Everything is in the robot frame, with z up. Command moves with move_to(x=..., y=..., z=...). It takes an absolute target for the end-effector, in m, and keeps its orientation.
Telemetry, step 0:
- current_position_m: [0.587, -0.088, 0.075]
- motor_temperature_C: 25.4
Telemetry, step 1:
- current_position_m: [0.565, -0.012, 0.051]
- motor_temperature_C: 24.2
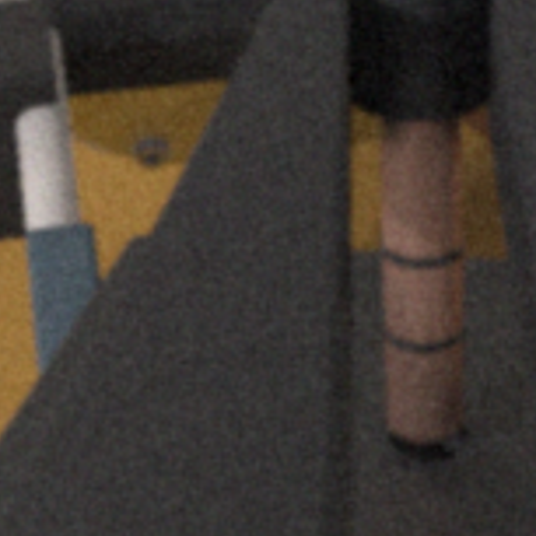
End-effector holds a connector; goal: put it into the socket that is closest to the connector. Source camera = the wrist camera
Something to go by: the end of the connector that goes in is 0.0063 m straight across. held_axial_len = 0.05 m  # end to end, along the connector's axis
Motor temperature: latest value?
24.2 C
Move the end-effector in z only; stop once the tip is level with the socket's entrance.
move_to(x=0.565, y=-0.012, z=0.050)
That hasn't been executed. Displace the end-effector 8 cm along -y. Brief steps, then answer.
Now at [0.565, -0.012, 0.051]
Move by [0.000, -0.080, 0.000]
x: 0.565 + 0.000 = 0.565
y: -0.012 - 0.080 = -0.092
z: 0.051 + 0.000 = 0.051
=> move_to(x=0.565, y=-0.092, z=0.051)
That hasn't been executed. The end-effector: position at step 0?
[0.587, -0.088, 0.075]
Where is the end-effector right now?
[0.565, -0.012, 0.051]
